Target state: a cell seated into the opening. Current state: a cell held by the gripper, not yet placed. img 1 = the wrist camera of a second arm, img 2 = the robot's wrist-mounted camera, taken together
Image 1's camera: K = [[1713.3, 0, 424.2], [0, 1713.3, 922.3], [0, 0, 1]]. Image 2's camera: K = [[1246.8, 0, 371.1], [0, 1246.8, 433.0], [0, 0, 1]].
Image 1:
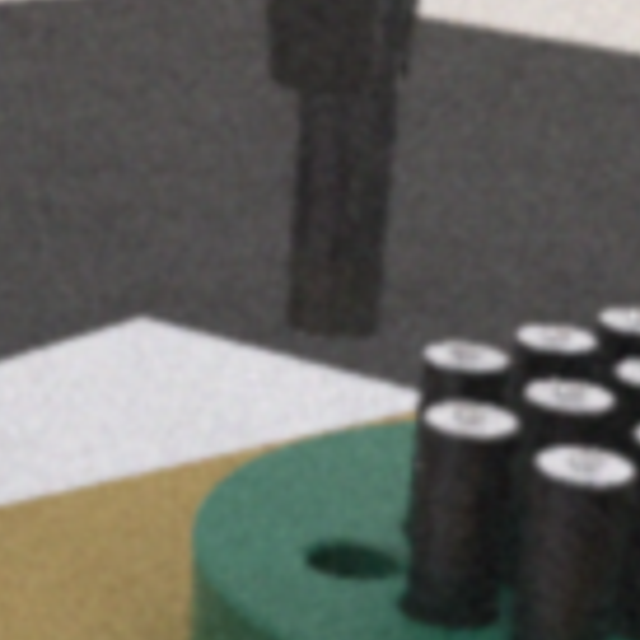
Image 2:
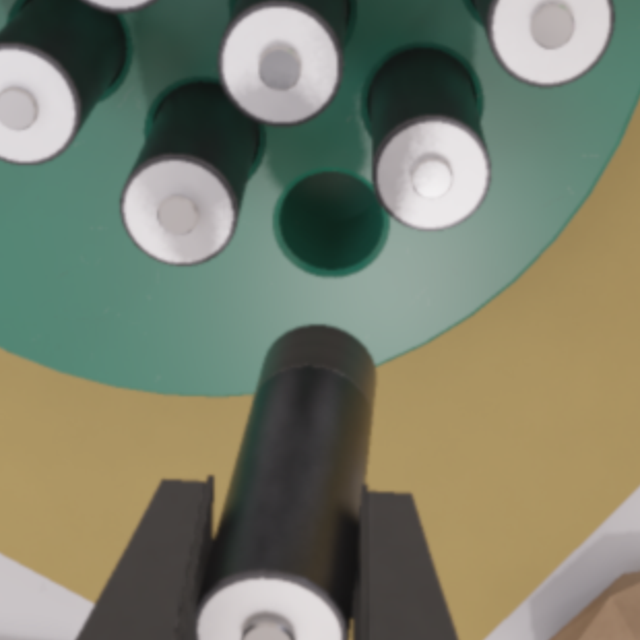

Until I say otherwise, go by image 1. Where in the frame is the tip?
(331, 329)
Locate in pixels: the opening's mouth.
(353, 558)
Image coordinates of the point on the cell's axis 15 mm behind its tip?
(339, 222)
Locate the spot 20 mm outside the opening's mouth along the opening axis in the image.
(362, 436)
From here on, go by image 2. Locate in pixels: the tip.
(319, 374)
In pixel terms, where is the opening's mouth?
(331, 224)
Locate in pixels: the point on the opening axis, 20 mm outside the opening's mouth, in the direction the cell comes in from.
(327, 280)
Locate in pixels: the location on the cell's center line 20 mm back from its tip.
(303, 459)
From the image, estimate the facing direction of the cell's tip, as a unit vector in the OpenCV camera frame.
[0.05, -0.51, 0.86]
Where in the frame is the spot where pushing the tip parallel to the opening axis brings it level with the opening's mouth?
(327, 261)
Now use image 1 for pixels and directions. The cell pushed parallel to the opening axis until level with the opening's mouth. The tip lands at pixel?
(318, 551)
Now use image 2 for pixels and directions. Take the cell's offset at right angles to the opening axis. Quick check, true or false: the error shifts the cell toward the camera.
False
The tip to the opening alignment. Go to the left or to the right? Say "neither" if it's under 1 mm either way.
neither
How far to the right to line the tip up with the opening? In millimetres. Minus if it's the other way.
0
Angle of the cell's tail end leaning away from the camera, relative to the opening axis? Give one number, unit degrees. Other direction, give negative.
0
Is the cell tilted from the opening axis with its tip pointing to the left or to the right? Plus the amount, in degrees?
3° right
